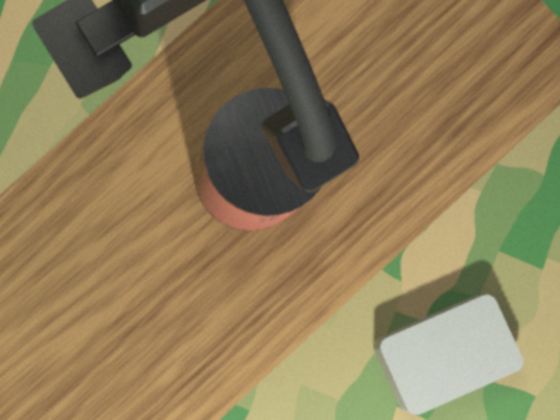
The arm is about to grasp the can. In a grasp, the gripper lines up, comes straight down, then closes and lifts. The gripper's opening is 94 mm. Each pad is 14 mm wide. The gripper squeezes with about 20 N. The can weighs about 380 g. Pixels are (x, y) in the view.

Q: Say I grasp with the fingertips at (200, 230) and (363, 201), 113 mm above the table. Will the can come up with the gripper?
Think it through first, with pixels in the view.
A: Way in: clear.
Between the pads: nothing. They close 3 mm short of it.
Answer: No.
